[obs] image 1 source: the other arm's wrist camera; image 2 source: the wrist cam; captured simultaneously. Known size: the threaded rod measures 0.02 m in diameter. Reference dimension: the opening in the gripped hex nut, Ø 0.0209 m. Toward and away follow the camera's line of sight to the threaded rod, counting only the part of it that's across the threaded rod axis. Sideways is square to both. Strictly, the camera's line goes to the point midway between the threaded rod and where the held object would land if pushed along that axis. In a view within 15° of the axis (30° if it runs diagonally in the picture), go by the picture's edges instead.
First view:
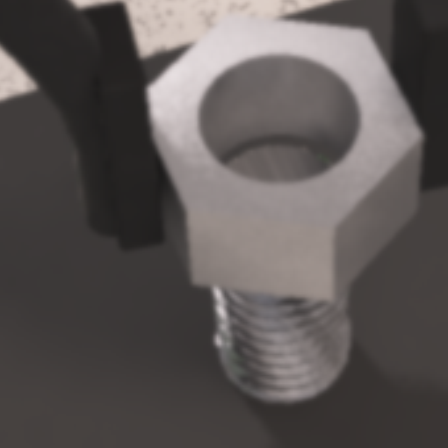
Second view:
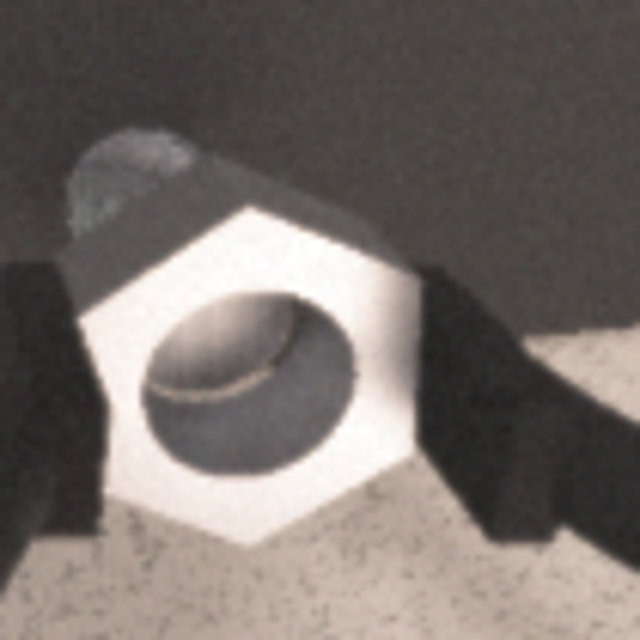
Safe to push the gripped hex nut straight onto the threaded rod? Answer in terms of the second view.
Yes. It's lined up and straight, so slide it straight on.
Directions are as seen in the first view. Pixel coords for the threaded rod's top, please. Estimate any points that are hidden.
[279, 199]
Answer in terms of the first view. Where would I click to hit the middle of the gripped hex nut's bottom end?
[280, 196]
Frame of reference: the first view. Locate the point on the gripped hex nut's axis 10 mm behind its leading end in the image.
[279, 150]
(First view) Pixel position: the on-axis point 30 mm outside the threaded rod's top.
[276, 53]
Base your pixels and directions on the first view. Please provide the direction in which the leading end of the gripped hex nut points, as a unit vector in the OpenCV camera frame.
[-0.05, 0.50, 0.87]
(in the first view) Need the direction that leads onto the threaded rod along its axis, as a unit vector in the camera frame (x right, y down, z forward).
[-0.04, 0.50, 0.86]
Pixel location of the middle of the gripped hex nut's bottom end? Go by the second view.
[207, 314]
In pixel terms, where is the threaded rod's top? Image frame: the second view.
[204, 316]
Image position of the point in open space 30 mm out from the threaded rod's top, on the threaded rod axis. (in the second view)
[282, 452]
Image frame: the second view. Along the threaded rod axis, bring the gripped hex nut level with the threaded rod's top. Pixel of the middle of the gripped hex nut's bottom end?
[207, 313]
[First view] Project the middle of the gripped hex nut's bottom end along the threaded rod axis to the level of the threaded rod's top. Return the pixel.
[280, 197]
